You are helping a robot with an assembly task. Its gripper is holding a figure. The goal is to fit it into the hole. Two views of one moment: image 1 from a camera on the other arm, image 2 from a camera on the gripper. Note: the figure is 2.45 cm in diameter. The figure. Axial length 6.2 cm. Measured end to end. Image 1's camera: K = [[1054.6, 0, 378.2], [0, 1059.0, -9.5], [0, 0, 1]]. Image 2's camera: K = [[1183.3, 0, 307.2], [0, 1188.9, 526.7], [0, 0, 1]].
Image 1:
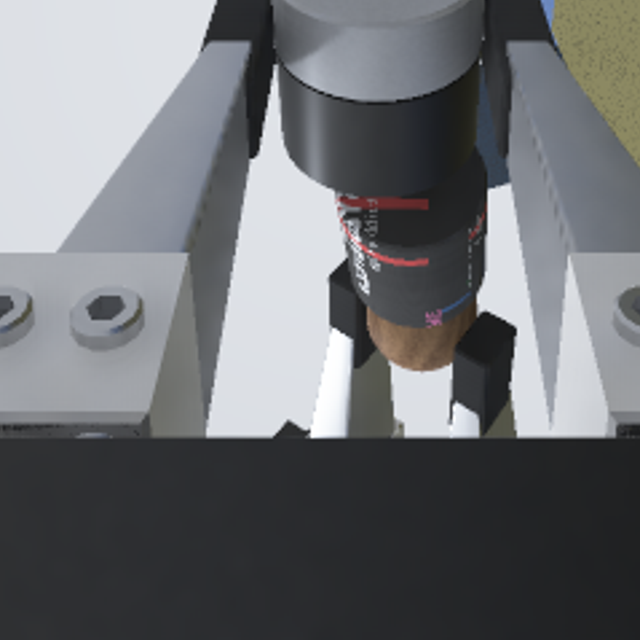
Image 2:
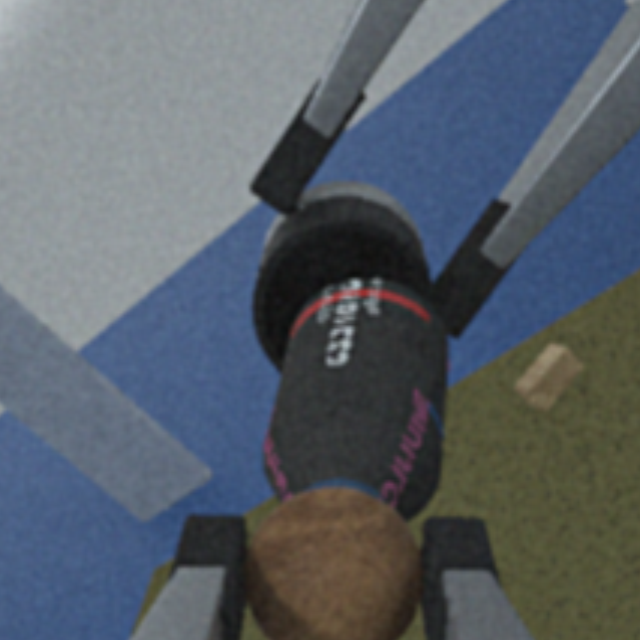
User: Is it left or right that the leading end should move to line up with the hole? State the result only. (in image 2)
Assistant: left
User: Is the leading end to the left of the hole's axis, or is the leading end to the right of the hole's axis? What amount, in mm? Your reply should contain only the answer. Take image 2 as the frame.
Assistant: 3.9 mm right
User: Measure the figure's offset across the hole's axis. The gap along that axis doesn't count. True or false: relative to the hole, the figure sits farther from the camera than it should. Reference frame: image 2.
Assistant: True
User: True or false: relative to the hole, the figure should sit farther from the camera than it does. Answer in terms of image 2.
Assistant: False
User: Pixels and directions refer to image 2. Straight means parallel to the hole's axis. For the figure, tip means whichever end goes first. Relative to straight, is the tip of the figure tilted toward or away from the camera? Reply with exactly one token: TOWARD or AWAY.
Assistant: TOWARD
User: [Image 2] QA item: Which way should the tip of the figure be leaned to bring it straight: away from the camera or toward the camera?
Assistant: The tip should be leaned 14° away from the camera.
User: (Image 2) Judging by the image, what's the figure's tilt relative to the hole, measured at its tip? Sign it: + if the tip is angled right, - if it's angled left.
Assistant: 7°
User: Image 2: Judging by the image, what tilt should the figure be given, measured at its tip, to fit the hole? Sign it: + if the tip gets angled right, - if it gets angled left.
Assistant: -7°
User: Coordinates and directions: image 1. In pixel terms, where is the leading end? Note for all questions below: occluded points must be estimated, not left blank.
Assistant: x=410, y=178
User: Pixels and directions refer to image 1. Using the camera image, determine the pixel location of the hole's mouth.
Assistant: x=379, y=128
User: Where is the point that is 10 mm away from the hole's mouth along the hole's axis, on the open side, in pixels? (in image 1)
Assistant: x=380, y=175
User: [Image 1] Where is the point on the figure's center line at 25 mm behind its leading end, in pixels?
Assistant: x=416, y=250
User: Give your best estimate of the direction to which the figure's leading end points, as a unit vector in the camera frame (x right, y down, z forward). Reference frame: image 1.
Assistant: [-0.07, -0.64, -0.76]
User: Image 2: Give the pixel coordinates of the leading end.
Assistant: x=369, y=348
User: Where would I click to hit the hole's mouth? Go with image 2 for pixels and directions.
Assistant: x=343, y=311
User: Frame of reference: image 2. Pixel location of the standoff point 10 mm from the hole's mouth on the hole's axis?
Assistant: x=343, y=331
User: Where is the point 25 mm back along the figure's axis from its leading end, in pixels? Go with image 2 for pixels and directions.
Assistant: x=354, y=447
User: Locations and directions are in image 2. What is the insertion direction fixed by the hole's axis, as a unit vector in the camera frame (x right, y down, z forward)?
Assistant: [0.03, -0.45, 0.89]
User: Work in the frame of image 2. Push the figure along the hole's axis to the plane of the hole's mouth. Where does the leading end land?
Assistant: x=368, y=327
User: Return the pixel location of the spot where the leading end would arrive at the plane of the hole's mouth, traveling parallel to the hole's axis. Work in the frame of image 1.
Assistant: x=410, y=129
